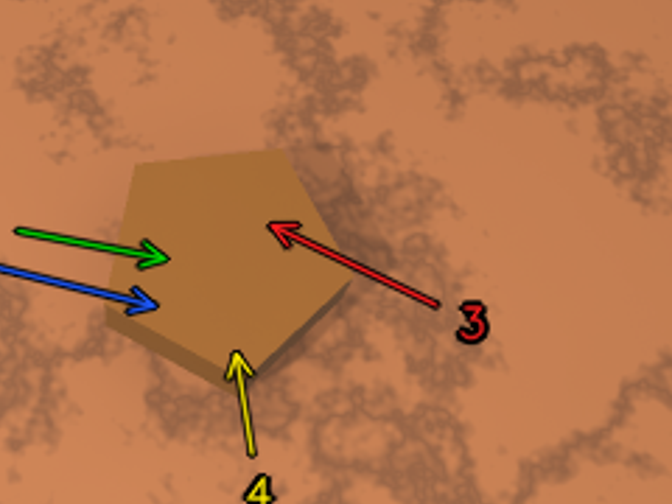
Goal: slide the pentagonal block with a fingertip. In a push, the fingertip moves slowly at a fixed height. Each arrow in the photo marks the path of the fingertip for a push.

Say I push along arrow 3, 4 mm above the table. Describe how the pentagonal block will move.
It slides, and turns counterclockwise by about 15° (seen from above).
